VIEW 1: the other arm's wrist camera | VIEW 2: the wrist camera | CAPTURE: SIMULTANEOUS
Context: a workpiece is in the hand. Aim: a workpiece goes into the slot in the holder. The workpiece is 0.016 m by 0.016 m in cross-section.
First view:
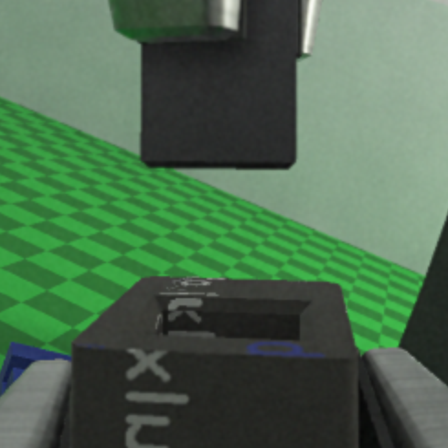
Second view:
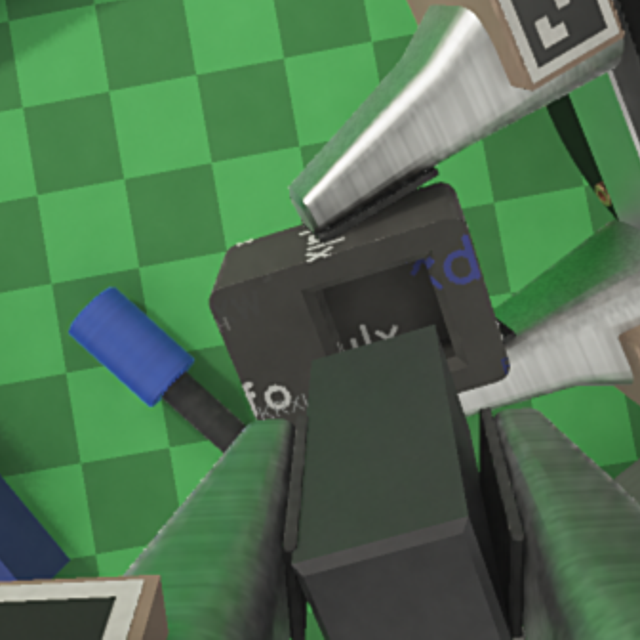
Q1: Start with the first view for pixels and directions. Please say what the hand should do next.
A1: It's lined up and straight, so push it straight in.
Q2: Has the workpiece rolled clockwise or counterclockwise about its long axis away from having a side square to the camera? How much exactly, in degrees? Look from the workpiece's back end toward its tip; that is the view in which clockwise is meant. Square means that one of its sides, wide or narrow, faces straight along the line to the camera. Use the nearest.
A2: clockwise, 5.3 deg
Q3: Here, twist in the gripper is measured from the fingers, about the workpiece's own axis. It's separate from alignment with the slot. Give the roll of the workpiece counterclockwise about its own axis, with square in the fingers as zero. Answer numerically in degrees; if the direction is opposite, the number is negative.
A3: +15.6
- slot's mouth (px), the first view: (224, 315)
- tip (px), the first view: (224, 166)
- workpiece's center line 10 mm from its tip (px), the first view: (225, 77)
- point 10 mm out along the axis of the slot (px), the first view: (225, 226)
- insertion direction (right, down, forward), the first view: [-0.01, 1.00, -0.01]
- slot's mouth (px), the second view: (386, 329)
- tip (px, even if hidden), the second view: (392, 392)
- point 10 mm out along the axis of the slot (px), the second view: (389, 364)
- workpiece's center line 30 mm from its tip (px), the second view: (403, 566)
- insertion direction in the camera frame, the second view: [-0.02, -0.32, 0.95]
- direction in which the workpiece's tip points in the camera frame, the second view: [-0.01, -0.32, 0.95]
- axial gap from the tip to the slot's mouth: 0.0167 m
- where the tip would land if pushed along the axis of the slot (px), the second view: (387, 329)
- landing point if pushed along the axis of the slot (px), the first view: (223, 315)
